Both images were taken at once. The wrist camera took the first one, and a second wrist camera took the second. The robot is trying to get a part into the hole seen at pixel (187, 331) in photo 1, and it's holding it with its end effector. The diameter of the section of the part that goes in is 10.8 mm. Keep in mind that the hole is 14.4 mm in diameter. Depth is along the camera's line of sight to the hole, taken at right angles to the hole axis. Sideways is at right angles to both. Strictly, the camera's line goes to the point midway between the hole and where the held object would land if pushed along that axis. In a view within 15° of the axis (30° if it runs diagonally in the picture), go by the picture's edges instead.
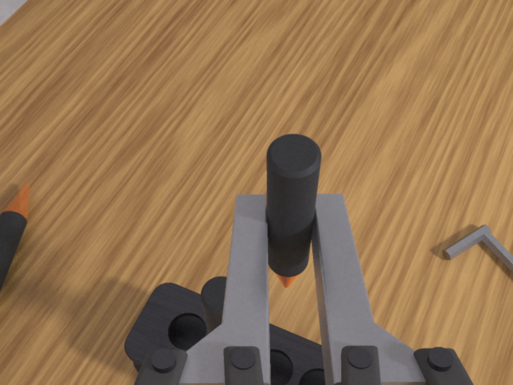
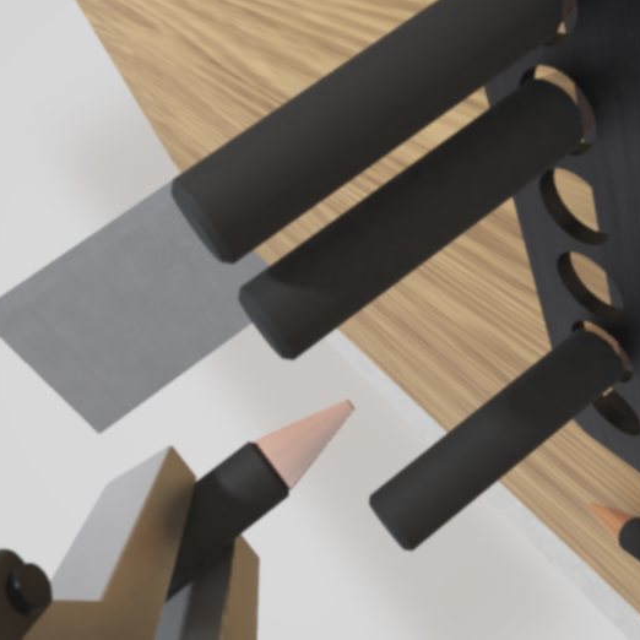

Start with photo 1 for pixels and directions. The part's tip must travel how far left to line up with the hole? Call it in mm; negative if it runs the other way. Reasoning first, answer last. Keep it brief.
Tip at [286, 284], hole at [187, 331]
Gap along the axis ≈ 43.7 mm
Pushed straight in, it lands at [283, 333]
Its miss has a component of 94.9 px right
Scale that way ≈ 2.7 px/mm
Offset = 94.9 / 2.7 = 35.1 mm
=> 35.1
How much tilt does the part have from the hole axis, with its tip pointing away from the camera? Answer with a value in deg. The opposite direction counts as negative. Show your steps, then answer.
If it were straight, the part would be seen about 24° from end-on
It's seen about 24° from end-on
Its back end leans 24 - 24 = 0°
=> 0
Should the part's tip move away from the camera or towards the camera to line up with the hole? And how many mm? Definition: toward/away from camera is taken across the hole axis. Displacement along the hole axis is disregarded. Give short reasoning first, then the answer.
Photo 1: tip at [286, 284], hole at [187, 331]
Photo 2: tip at [350, 404], hole at [611, 407]
Let g be the gap along the axis, d the offset away from photo 1's camera, and s the offset to the right in photo 1
s ≈ 35.1 mm
In photo 1 it looks 3.3 mm out along the axis: 0.36 g + 0.91 d - 0.2 s = 3.3
In photo 2 it looks 32.1 mm out along the axis: 0.92 g + 0.34 d - 0.18 s = 32.1
Solving: g = 44.0 mm, d = -6.1 mm
=> 6.1 mm away
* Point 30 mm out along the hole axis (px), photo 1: [177, 299]
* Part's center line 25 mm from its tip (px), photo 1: [288, 247]
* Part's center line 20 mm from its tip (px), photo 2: [261, 474]
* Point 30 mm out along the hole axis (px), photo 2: [500, 500]
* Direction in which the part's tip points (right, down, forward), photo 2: [0.79, -0.59, 0.15]
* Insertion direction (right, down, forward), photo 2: [0.80, -0.59, 0.15]
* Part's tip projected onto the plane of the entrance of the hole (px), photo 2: [533, 263]
